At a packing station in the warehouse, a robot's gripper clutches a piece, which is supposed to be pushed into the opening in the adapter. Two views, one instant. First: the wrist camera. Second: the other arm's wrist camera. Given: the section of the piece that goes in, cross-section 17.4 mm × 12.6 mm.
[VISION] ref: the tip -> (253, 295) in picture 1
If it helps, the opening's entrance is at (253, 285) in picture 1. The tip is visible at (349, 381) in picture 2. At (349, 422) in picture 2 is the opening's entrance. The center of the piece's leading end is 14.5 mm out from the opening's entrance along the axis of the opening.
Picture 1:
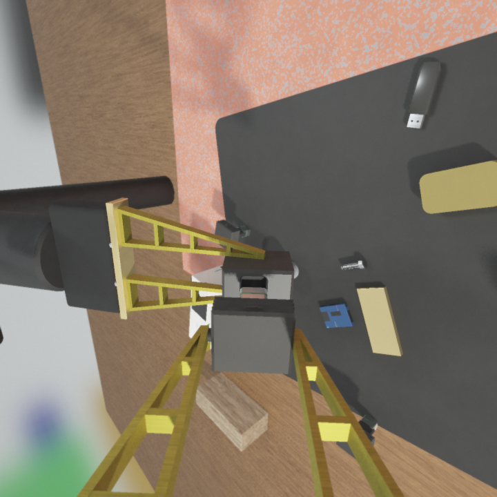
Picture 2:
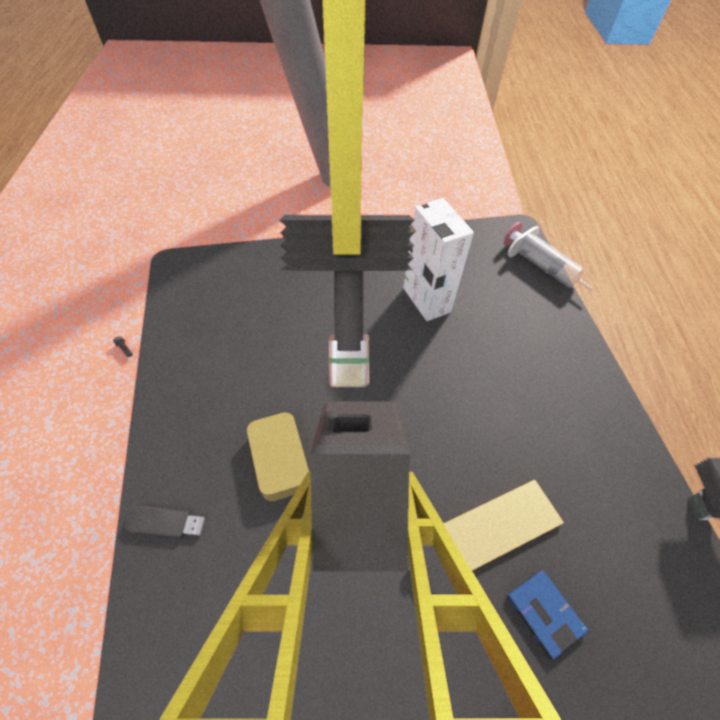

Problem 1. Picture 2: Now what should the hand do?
It's lined up and straight, so slide it straight in.
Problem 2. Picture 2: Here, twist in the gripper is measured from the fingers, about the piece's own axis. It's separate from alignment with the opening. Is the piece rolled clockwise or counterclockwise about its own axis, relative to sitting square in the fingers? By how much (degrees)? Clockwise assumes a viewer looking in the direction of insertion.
0°
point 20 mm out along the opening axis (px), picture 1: (253, 299)
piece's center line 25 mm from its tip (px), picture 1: (252, 316)
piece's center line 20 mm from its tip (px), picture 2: (349, 321)
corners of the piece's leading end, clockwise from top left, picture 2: (333, 375), (367, 375), (367, 387), (329, 387)
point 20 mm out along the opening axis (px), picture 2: (349, 364)
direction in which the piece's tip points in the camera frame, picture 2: [0.00, 0.98, 0.19]
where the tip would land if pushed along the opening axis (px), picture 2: (349, 422)
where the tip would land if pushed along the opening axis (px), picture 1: (253, 285)
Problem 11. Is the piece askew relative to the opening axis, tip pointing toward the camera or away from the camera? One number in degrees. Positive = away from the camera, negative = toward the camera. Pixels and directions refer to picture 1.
0
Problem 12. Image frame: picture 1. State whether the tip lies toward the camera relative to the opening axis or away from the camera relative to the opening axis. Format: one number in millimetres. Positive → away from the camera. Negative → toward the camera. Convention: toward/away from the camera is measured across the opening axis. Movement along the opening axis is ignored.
0.0
